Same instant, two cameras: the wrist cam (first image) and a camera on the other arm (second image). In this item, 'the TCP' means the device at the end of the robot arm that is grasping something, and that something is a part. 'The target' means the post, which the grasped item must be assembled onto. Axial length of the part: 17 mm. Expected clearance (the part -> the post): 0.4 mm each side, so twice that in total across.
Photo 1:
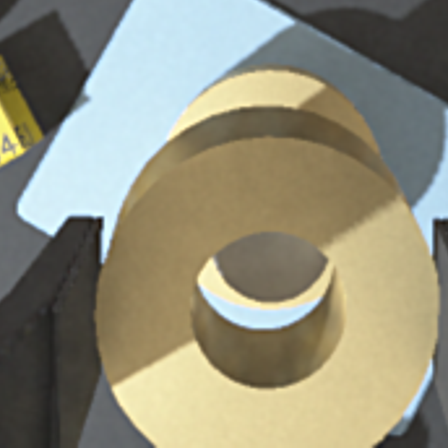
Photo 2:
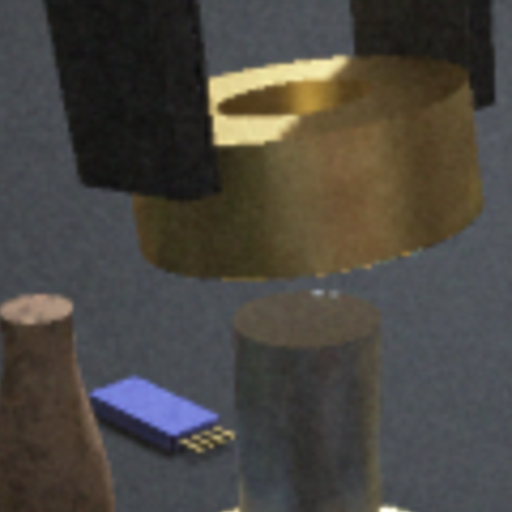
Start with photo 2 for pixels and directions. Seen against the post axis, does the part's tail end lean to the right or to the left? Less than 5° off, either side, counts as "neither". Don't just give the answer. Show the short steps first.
Leading end at (311, 224)
10 mm back along its center line: (301, 149)
If it were straight, that would be at (310, 150)
The difference has a component of 9.2 px to the left
At about 7.87 px/mm, that's 9.2 / 7.87 = 1.2 mm
Its tail end leans asin(1.2 / 10) = 7° that way, so its leading end points to the right
So: Left
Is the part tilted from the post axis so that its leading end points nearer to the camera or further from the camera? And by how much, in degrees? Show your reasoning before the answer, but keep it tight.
If it were straight, the part would be seen about 70° from end-on
It's seen about 74° from end-on
Its tail end leans 74 - 70 = 4° further from the camera, so its leading end points nearer to the camera
So: Nearer, 4°
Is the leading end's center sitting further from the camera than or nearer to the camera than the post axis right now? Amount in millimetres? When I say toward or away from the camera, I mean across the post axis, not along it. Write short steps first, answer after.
Photo 2: leading end at (311, 224), post at (307, 318)
Photo 1: leading end at (264, 258), post at (270, 238)
Let g be the gap along the axis, d the offset away from photo 2's camera, and s the offset to the right in photo 2
s ≈ 0.8 mm
In photo 2 it looks 12.0 mm out along the axis: 0.92 g + 0.38 d = 12.0
In photo 1 it looks -0.9 mm across the axis (right is positive): -0.7 d - 0.71 s = -0.9
Solving: g = 12.8 mm, d = 0.5 mm
So: Further, 0.5 mm
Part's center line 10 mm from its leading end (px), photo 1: (267, 287)
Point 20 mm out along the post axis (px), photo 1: (270, 274)
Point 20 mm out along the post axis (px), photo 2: (304, 172)
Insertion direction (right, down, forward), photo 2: [0.02, 0.95, 0.31]
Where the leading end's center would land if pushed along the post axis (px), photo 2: (313, 316)
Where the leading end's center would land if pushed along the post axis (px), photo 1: (265, 236)
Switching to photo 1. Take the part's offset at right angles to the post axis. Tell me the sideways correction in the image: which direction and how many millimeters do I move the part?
Right, 0.9 mm
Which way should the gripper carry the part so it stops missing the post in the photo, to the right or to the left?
It should carry it to the right.
